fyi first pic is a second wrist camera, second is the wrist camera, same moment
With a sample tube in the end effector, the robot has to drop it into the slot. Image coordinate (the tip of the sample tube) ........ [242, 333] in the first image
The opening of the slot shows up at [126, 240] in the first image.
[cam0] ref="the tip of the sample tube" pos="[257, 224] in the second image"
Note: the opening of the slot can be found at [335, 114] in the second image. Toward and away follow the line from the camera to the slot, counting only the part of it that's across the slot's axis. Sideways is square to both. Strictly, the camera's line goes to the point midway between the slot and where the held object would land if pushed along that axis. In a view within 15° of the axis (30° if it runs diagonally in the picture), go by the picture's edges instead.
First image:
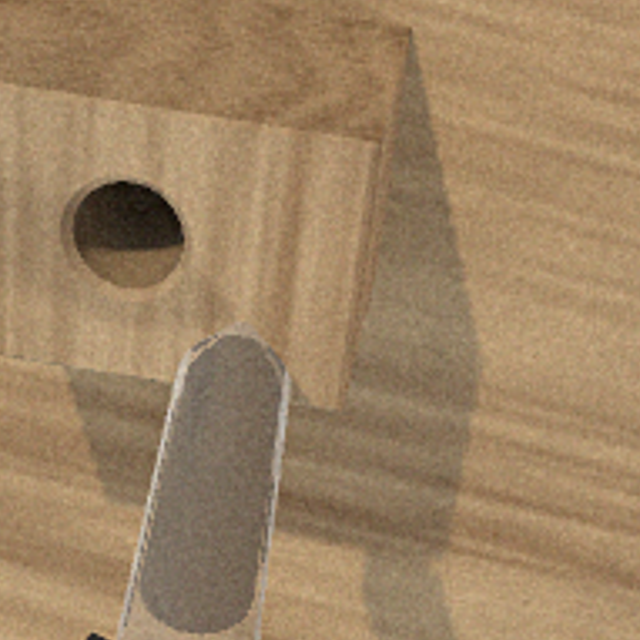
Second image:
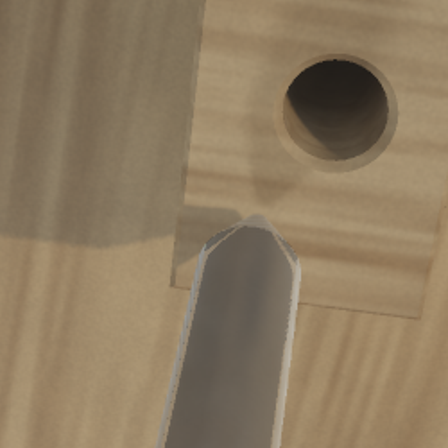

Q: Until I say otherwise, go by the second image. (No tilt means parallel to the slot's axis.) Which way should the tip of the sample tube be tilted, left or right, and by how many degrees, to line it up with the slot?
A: Left, 3 degrees
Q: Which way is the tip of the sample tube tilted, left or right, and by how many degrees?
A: Right, 3 degrees
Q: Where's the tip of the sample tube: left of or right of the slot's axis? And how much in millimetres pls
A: 10.6 mm left
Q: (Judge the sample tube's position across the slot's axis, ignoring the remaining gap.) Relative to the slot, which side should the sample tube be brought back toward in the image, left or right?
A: Right
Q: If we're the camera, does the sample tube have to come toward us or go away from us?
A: toward us
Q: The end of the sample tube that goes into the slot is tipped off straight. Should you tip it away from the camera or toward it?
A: away
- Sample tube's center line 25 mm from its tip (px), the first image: [223, 440]
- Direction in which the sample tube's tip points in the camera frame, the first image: [0.06, -0.62, 0.78]
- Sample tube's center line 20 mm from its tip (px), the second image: [243, 301]
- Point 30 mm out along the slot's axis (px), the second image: [338, 207]
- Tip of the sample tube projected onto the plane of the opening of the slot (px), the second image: [257, 214]
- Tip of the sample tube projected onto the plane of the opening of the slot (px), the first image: [246, 321]
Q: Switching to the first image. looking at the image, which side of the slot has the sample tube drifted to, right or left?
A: right
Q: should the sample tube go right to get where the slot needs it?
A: no
